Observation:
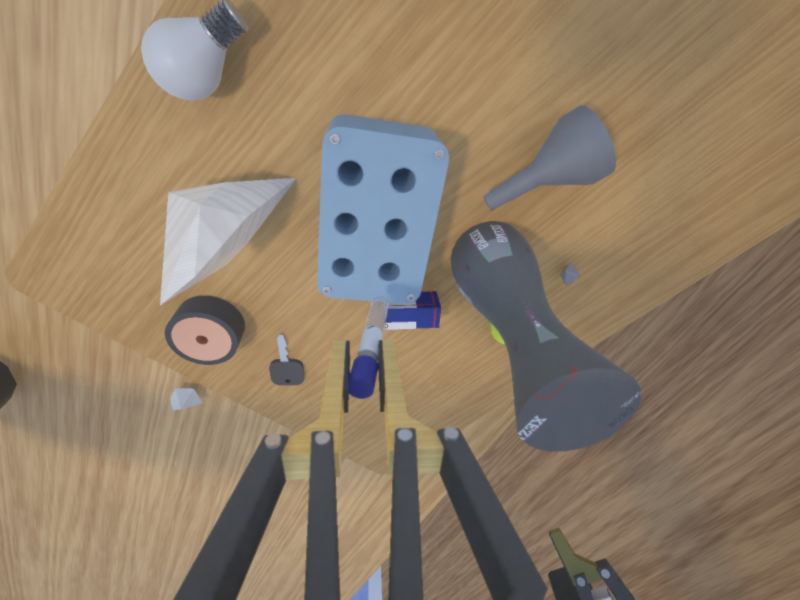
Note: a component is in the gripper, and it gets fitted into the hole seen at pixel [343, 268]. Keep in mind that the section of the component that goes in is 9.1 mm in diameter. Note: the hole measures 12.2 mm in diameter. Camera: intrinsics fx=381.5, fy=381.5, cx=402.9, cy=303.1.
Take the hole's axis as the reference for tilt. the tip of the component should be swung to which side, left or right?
left
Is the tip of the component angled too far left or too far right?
Too far right
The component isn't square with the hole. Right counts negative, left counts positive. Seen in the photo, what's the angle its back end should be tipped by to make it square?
-9°
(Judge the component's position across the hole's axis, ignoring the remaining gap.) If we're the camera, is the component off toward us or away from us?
away from us
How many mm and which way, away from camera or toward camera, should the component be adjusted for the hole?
11.5 mm toward the camera.
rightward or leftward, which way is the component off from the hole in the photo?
rightward
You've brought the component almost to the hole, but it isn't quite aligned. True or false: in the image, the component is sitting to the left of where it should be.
False
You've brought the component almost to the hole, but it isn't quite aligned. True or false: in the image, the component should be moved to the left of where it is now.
True
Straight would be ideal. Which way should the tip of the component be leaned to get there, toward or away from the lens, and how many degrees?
Toward the lens, 3°
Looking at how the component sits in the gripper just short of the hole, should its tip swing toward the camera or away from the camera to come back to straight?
Its tip should swing 3° toward the camera.
